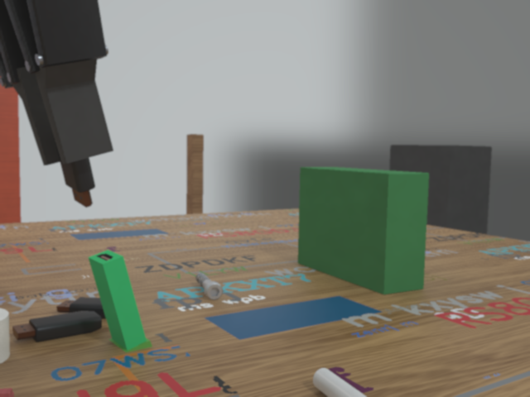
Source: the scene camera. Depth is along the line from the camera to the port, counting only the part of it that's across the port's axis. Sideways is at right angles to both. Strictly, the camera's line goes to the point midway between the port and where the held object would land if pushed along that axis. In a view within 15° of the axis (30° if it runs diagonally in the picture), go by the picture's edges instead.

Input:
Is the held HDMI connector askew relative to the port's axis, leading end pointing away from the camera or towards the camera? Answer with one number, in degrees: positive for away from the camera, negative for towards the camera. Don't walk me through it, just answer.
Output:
10.7
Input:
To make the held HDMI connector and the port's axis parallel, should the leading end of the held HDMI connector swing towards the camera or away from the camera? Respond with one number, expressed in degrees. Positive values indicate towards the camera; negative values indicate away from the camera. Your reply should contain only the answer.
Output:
10.7
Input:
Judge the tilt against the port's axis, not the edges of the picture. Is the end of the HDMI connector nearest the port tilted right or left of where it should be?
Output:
left
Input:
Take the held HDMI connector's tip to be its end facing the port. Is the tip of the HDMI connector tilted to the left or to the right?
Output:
The tip is tilted to the left.
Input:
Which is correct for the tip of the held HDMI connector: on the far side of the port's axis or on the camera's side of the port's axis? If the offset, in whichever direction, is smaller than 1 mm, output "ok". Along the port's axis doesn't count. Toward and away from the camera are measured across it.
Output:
Camera's side
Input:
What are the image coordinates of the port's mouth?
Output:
[105, 256]
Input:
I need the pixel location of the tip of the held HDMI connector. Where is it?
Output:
[84, 202]
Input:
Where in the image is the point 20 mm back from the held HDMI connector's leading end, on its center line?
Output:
[75, 165]
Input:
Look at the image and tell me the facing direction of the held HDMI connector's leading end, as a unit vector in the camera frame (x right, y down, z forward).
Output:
[0.08, 0.91, 0.40]
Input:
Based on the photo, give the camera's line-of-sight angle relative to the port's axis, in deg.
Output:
73.8°
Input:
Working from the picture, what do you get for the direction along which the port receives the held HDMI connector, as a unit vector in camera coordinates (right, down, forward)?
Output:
[0.19, 0.95, 0.25]
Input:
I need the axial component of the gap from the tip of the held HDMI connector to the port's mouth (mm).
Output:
30.9 mm
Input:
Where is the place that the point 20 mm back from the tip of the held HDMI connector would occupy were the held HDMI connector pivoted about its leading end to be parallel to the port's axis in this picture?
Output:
[73, 164]
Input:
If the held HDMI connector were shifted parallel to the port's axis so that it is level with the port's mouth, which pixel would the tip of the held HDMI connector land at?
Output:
[100, 259]
